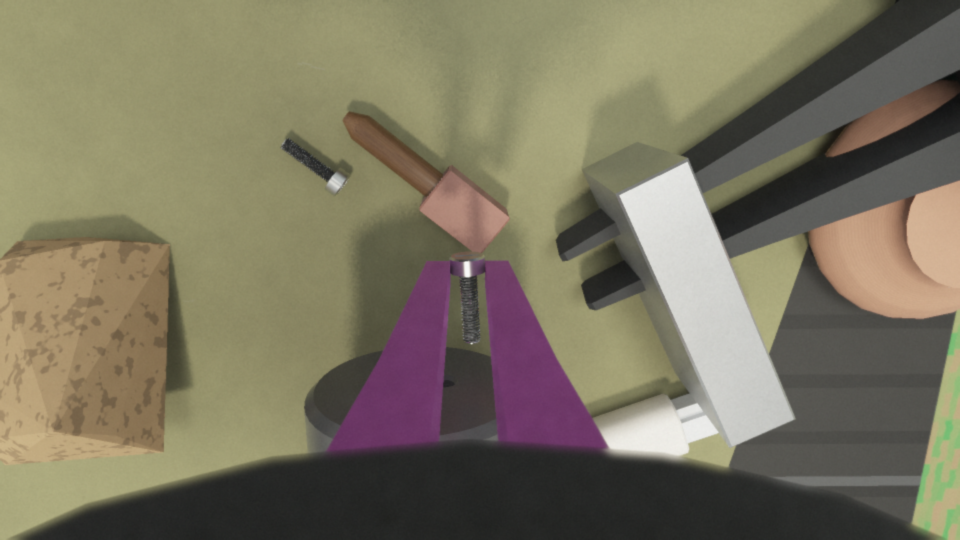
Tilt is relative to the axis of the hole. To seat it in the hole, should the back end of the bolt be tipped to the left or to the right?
right
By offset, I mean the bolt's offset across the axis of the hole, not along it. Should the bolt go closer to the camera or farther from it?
Closer
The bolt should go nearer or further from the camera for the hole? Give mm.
Nearer, 3 mm.
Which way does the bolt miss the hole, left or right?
right
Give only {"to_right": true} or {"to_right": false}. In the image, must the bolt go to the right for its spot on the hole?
{"to_right": false}
